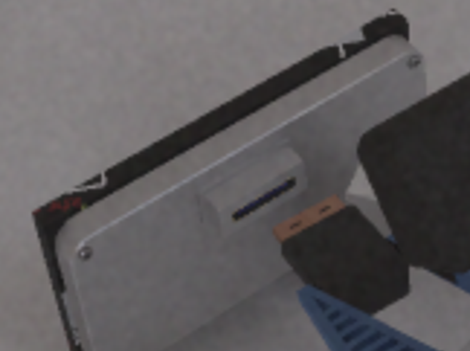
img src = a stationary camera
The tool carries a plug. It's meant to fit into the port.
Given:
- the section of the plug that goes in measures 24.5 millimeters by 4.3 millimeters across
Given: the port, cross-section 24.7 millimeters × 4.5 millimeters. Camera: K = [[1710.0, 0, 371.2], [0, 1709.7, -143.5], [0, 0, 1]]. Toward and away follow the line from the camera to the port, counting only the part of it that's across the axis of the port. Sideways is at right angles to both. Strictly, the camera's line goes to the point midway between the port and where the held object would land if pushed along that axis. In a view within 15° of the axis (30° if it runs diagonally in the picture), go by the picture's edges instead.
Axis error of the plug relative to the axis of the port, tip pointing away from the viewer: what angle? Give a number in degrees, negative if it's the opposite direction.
+2
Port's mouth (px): (264, 199)
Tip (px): (304, 214)
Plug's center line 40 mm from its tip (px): (374, 293)
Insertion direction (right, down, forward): [-0.60, -0.46, 0.66]
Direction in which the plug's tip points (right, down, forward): [-0.56, -0.46, 0.69]
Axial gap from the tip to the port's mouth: 14.6 mm
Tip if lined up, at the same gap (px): (289, 226)
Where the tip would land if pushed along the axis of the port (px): (278, 188)
